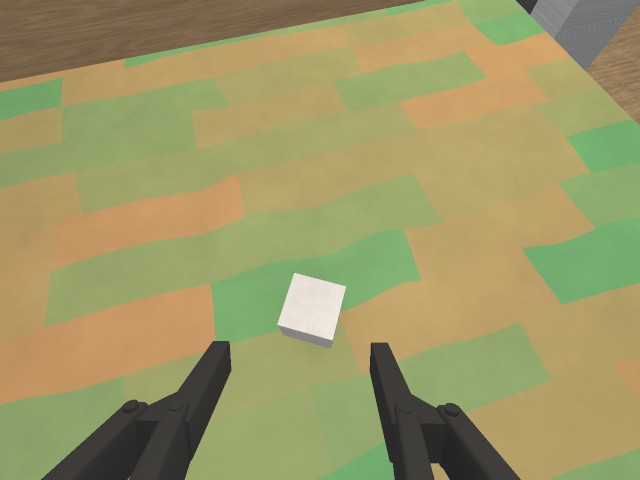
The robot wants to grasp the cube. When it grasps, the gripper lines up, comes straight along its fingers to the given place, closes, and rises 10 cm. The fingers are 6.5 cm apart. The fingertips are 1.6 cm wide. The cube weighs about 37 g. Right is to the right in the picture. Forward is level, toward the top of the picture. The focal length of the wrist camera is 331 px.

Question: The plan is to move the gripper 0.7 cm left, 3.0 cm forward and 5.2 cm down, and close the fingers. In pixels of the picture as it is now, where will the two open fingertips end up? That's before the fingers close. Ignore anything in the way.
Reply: [244, 317] and [345, 318]

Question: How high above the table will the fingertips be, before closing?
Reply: 2.1 cm

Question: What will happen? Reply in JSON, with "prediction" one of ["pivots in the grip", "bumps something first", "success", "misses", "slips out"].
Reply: {"prediction": "success"}

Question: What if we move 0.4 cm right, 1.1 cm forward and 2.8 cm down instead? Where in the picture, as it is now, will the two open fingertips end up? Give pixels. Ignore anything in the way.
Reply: [252, 342] and [369, 343]

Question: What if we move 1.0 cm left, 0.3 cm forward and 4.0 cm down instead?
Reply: [230, 359] and [343, 360]

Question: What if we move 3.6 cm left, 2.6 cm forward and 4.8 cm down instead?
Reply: [197, 322] and [299, 323]

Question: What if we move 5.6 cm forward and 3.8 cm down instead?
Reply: [255, 272] and [356, 272]

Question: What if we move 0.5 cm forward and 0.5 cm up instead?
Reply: [228, 343] and [370, 344]

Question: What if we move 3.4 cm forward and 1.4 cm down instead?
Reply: [244, 295] and [362, 296]

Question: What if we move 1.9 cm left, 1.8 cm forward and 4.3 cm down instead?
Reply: [219, 334] and [326, 334]

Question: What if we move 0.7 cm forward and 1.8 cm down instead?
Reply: [240, 346] and [364, 347]
